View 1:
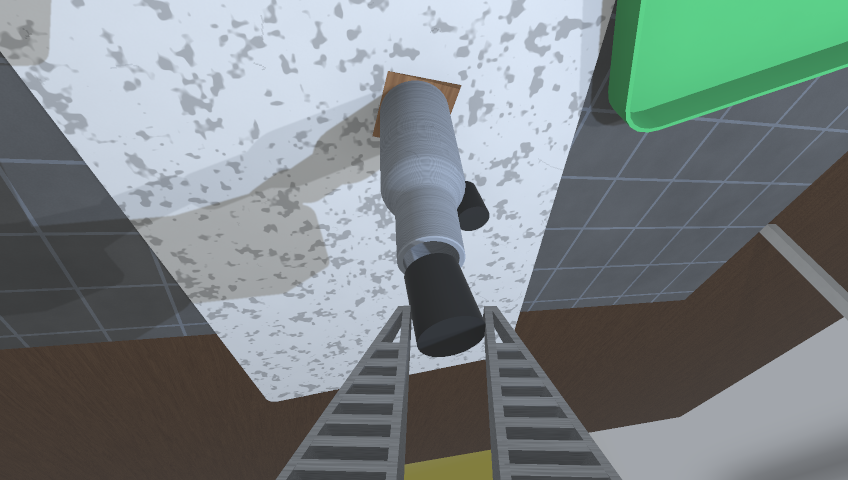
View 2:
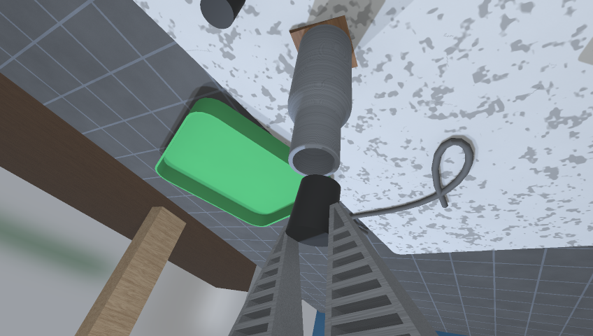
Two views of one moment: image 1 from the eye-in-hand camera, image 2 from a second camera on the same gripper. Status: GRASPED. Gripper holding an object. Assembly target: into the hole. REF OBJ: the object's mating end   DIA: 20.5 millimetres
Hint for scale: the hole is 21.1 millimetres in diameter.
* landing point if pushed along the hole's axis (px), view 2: [321, 168]
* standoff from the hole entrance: 10.4 mm
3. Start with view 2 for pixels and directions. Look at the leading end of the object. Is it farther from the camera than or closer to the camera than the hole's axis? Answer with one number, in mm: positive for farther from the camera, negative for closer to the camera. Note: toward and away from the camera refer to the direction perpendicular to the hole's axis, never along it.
4.2
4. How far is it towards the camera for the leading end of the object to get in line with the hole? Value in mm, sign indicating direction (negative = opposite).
4.2
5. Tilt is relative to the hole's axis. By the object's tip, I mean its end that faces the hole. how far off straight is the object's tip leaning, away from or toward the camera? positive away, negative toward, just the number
-6°
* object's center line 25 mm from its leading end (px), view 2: [310, 234]
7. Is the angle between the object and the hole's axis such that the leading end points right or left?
right
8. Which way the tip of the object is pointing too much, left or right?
It points too much to the right.
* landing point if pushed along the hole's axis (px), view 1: [429, 250]
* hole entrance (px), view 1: [431, 260]
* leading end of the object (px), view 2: [320, 185]
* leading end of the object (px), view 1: [431, 272]
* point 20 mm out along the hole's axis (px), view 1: [436, 305]
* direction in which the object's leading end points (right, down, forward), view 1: [-0.22, -0.70, 0.68]
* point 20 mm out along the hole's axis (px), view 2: [310, 196]
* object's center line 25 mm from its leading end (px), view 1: [451, 334]
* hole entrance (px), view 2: [313, 162]
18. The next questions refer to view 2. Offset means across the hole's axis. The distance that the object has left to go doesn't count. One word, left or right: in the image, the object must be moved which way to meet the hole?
left
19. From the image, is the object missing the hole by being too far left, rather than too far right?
No
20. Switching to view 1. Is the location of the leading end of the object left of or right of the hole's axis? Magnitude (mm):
left, 0.3 mm
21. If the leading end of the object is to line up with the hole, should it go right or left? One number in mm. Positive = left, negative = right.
-0.3
